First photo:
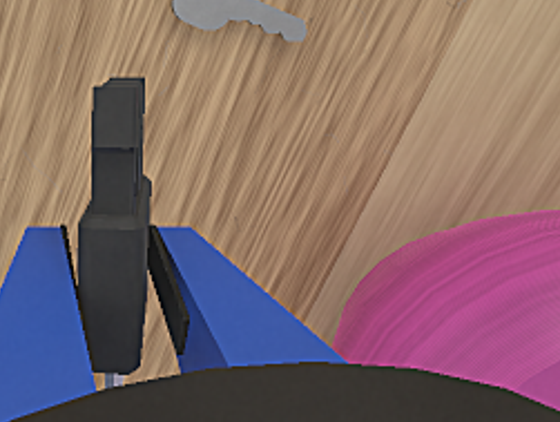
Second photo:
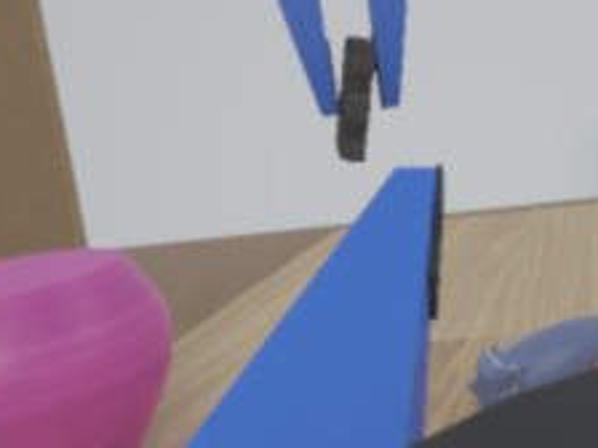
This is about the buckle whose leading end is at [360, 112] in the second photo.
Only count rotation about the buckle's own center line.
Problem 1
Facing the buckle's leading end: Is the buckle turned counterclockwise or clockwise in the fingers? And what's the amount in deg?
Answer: clockwise, 14 deg
